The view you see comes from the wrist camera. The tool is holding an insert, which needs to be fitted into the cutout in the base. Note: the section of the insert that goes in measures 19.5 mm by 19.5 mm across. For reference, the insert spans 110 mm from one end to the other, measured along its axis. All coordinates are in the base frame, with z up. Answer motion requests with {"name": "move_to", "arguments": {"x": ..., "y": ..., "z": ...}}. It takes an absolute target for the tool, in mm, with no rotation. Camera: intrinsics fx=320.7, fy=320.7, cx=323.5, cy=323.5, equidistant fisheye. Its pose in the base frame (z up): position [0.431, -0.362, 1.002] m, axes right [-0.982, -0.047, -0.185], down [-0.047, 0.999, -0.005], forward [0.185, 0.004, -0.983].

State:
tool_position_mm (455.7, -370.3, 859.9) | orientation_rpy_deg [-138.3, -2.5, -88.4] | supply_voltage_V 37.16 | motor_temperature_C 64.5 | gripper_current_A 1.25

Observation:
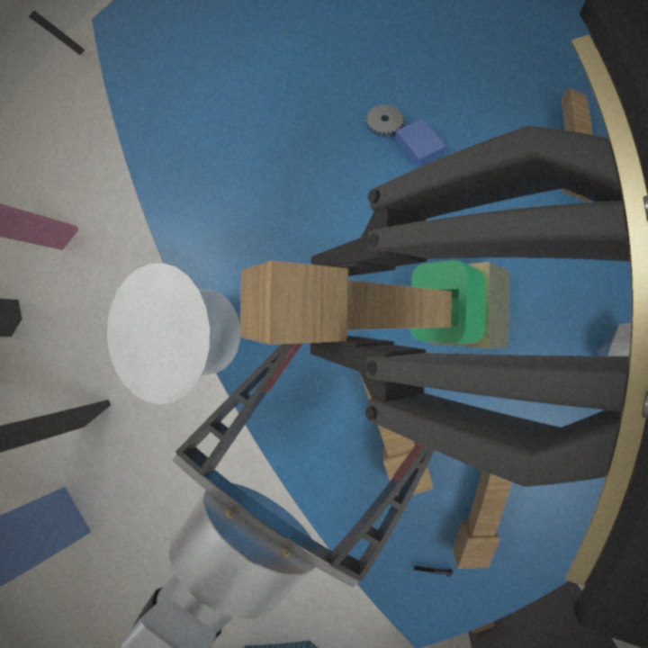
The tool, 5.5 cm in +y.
{"name": "move_to", "arguments": {"x": 455.7, "y": -315.3, "z": 859.9}}
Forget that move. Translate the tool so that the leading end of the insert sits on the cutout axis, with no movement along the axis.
{"name": "move_to", "arguments": {"x": 458.7, "y": -372.0, "z": 856.9}}
